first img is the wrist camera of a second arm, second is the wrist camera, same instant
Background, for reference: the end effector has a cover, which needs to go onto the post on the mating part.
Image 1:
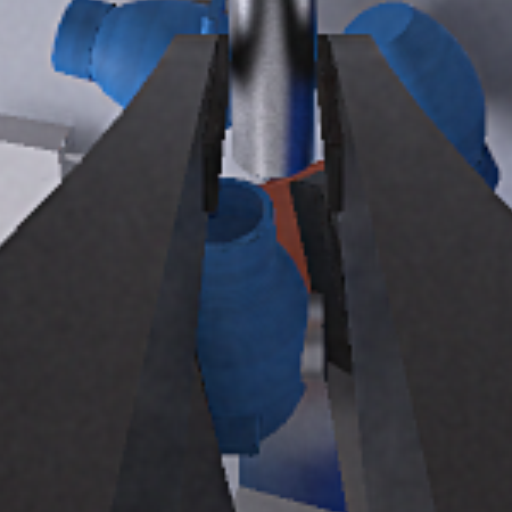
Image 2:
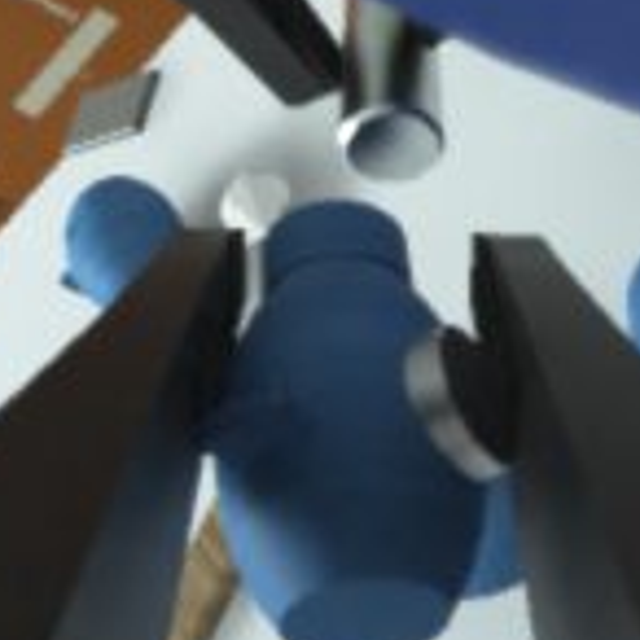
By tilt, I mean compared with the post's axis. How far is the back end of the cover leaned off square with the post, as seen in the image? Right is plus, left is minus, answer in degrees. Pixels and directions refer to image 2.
5°
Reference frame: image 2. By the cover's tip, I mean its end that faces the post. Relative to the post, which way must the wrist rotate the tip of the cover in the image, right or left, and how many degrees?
Right, 5 degrees
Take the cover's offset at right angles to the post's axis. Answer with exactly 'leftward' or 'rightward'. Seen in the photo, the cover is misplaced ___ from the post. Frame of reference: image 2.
leftward
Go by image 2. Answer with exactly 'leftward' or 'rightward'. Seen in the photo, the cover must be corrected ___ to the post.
rightward
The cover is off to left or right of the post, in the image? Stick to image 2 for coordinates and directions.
Left
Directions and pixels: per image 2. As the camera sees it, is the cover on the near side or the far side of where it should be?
the far side
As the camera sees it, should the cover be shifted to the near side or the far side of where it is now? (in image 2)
the near side
